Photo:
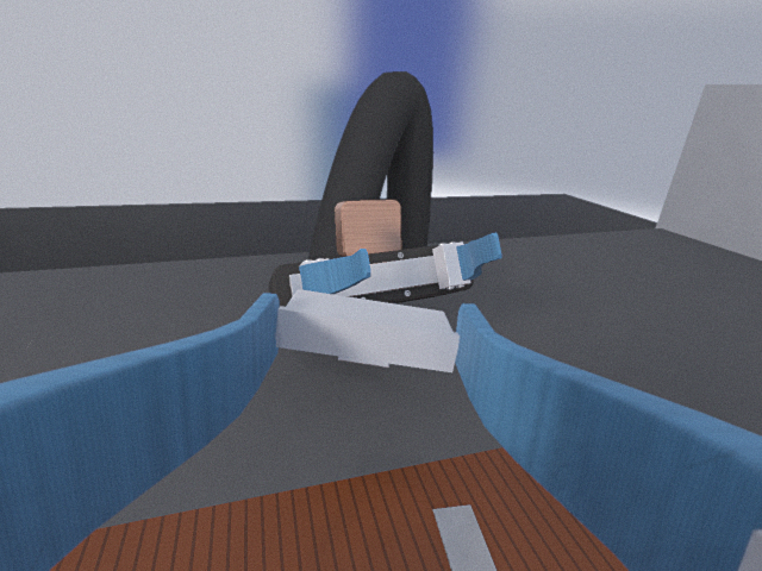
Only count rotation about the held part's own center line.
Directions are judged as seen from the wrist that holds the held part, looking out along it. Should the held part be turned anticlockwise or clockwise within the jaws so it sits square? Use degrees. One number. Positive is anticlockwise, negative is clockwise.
6
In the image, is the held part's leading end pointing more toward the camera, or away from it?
away
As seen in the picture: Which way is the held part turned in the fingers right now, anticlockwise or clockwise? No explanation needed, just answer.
clockwise
